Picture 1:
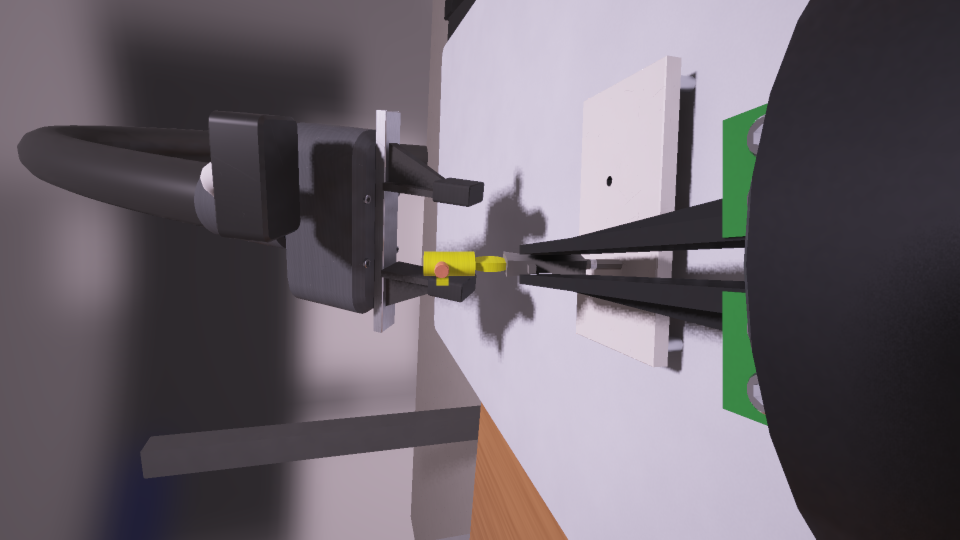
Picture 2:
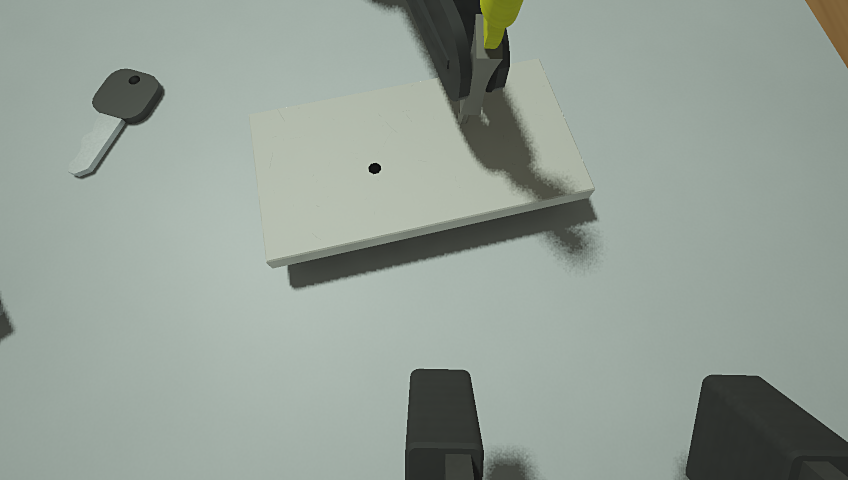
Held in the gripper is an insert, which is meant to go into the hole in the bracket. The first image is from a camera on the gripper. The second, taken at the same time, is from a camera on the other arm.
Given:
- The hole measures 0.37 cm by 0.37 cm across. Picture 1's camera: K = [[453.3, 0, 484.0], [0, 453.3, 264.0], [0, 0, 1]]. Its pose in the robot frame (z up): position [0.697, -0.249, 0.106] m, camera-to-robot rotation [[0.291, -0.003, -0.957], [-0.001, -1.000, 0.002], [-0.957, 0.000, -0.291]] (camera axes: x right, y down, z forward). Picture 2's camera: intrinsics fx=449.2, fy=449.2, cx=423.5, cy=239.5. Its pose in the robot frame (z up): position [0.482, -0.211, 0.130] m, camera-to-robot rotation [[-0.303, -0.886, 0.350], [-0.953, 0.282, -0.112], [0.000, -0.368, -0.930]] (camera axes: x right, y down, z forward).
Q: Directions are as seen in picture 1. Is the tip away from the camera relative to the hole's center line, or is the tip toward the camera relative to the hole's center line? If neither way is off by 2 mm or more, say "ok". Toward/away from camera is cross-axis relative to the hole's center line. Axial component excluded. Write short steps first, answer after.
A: Picture 1: tip at (620, 264), hole at (609, 181)
Picture 2: tip at (462, 119), hole at (374, 168)
Let g be the gap along the axis, d the offset away from picture 1's camera, and s the offset downward in picture 1
s ≈ 29.4 mm
In picture 1 it looks -6.8 mm out along the axis: 0.85 g + 0.52 d - 0.05 s = -6.8
In picture 2 it looks 9.9 mm out along the axis: 0.52 g - 0.86 d - 0.01 s = 9.9
Solving: g = 0.7 mm, d = -11.4 mm
=> toward

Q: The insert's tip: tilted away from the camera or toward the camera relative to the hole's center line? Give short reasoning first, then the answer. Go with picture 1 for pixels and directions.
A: If it were straight, the insert would be seen about 56° from end-on
It's seen about 68° from end-on
Its tail end leans 68 - 56 = 12° away from the camera, so its tip points toward the camera
=> toward

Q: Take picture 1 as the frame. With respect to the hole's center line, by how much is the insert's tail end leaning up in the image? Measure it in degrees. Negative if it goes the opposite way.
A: -1
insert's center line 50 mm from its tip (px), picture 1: (477, 263)
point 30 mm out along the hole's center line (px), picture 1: (533, 176)
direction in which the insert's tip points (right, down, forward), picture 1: [1.00, 0.00, 0.09]
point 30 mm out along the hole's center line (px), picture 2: (361, 102)
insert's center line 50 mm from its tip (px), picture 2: (498, 6)
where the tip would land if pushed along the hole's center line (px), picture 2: (462, 120)
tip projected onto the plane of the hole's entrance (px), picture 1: (622, 264)

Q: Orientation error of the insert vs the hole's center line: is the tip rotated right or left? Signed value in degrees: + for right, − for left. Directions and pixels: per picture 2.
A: -3

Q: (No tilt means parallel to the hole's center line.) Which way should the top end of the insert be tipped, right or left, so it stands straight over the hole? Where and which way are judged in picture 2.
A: It should be tipped left.
